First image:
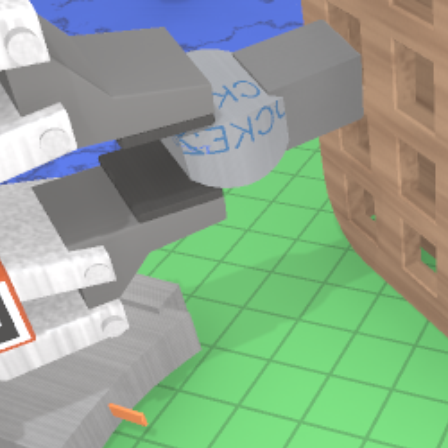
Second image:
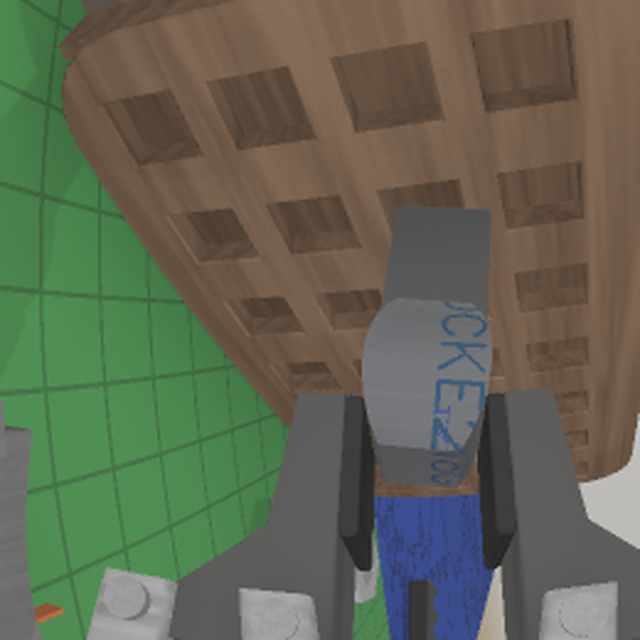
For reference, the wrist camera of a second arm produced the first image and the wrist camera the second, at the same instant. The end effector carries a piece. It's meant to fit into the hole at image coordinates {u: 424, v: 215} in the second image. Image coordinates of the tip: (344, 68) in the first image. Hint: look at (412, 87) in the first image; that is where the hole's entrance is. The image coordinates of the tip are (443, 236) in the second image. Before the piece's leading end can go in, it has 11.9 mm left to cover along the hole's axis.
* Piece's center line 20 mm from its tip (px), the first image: (257, 103)
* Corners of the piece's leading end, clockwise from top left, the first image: (324, 20), (361, 55), (363, 114), (329, 80)
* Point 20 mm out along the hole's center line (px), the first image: (329, 116)
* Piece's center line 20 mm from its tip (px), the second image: (433, 343)
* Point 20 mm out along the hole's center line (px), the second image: (421, 305)
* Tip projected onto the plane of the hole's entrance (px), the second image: (444, 185)
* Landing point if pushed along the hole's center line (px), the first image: (393, 53)

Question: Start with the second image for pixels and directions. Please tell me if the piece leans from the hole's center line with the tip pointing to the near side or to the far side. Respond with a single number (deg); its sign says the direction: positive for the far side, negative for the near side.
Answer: -1

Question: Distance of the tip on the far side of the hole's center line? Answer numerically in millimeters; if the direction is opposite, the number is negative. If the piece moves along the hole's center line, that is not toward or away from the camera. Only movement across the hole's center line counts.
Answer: -8

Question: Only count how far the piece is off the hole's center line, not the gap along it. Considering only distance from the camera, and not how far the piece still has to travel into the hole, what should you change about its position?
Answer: Move it farther from the camera

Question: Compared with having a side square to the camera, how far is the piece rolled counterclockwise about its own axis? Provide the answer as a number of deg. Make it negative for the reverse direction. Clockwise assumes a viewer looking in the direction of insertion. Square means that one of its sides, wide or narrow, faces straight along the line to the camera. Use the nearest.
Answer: 3

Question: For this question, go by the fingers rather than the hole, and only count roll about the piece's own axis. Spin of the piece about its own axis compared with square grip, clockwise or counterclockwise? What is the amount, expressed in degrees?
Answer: 0 degrees

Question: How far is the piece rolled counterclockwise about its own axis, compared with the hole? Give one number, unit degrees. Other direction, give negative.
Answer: -11

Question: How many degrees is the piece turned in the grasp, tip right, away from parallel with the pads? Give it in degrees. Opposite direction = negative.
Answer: 6

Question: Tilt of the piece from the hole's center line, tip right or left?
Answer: Right

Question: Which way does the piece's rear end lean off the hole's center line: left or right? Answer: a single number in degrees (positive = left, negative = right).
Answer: 4

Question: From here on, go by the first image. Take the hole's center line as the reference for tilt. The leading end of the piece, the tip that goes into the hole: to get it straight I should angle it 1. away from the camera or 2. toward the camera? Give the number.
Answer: 1

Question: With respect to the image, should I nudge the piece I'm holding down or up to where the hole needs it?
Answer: down

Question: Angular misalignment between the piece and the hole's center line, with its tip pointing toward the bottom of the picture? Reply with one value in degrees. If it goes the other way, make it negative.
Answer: -4

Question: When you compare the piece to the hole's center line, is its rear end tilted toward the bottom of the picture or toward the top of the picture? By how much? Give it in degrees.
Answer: Down, 4 degrees
